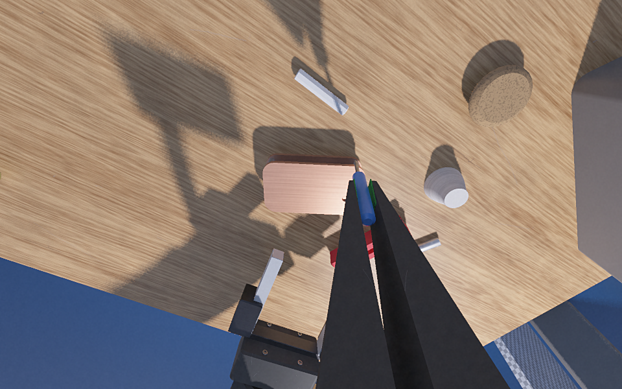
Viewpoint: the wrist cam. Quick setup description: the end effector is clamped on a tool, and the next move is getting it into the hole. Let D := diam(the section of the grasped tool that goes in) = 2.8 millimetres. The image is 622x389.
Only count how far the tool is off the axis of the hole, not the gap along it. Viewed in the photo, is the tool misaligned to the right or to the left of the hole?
Right
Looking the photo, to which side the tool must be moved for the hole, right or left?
Left
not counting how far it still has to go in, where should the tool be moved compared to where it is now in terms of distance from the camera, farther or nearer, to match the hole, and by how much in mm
farther, 36.5 mm
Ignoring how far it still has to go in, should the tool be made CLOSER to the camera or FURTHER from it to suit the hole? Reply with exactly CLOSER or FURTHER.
FURTHER
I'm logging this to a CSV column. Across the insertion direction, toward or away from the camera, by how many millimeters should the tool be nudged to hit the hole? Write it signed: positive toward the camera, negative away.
-36.5
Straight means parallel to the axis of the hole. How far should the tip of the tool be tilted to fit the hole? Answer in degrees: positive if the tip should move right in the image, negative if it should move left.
-4°
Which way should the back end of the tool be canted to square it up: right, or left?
It should be canted right.
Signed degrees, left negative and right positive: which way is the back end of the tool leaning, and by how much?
-4°
